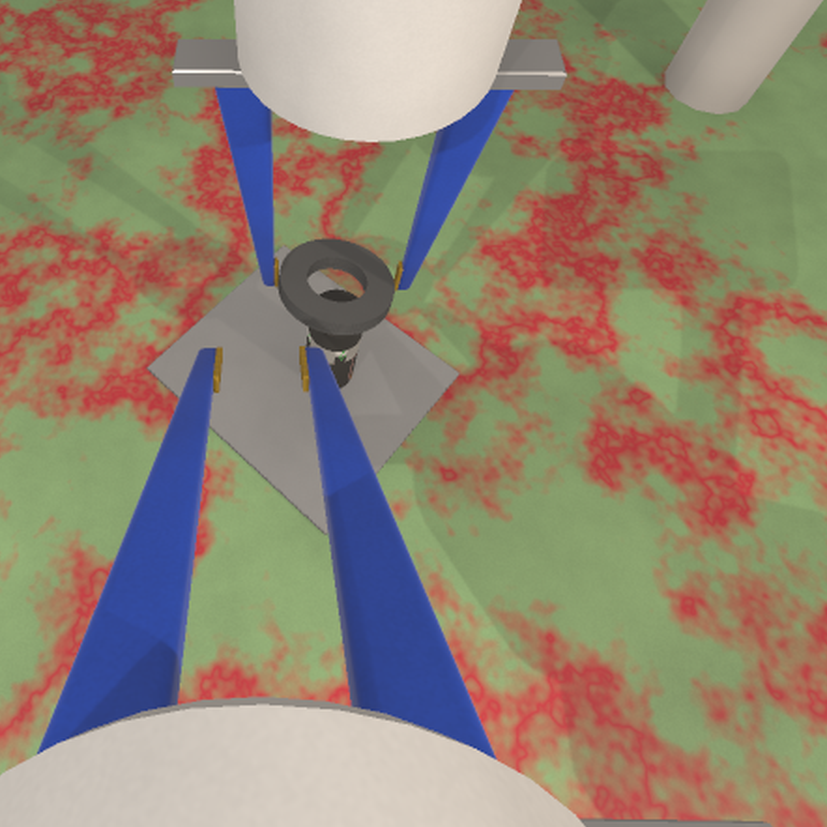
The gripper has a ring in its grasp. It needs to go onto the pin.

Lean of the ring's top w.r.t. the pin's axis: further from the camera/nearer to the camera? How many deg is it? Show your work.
Lower end at [334, 290]
10 mm back along its center line: [338, 273]
If it were straight, that would be at [336, 276]
The difference has a component of 3.7 px further from the camera
At about 2.09 px/mm, that's 3.7 / 2.09 = 1.8 mm
Its top leans asin(1.8 / 10) = 10° that way, so its lower end points nearer to the camera
Final answer: 10 degrees further

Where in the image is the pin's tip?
[338, 312]

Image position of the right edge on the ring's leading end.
[390, 302]

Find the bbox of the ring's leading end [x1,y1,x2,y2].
[278, 250, 390, 335]

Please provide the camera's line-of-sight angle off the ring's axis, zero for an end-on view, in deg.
43

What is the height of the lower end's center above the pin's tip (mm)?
15.0

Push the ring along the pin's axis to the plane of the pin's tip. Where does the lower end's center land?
[331, 309]
